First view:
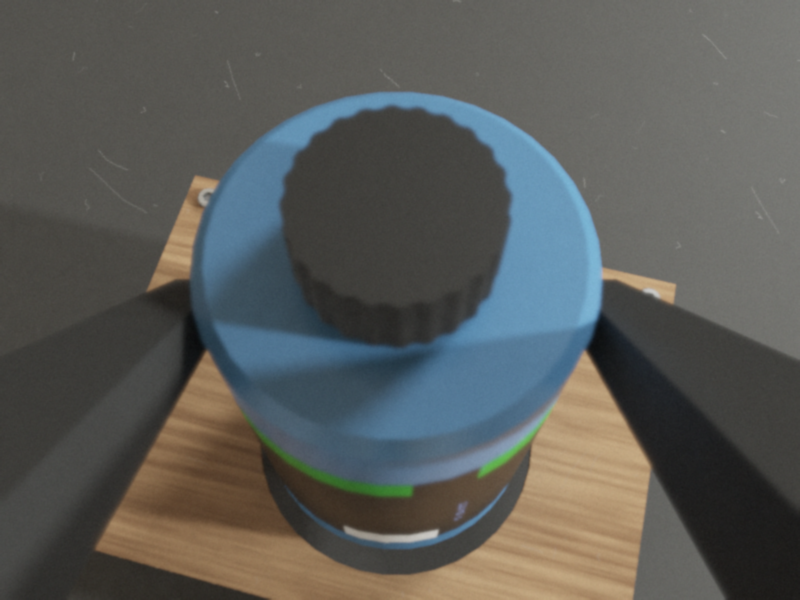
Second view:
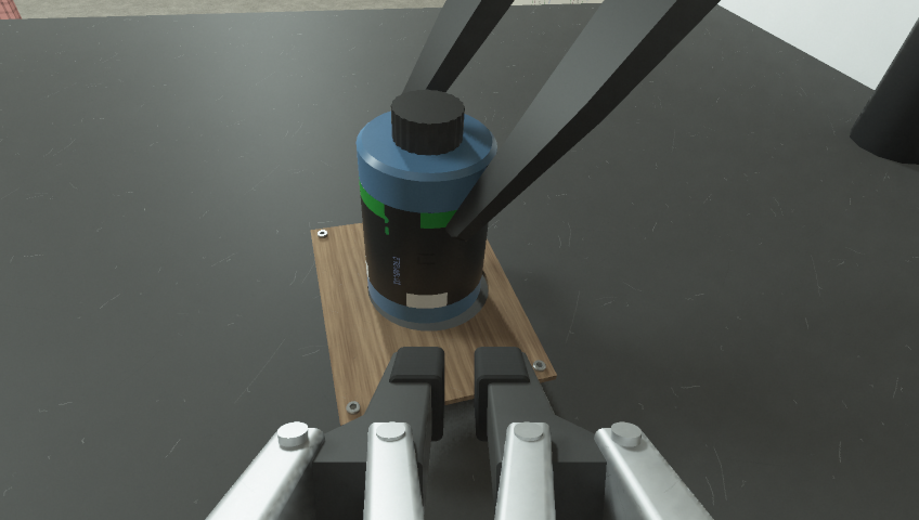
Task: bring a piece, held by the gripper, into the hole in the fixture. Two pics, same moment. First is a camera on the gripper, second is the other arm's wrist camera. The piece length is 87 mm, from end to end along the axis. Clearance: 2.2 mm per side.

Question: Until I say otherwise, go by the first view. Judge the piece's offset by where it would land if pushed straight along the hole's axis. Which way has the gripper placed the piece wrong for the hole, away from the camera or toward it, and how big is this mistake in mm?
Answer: Away from the camera, 2.1 mm.

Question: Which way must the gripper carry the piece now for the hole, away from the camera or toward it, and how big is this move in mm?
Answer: Toward the camera, 2.1 mm.
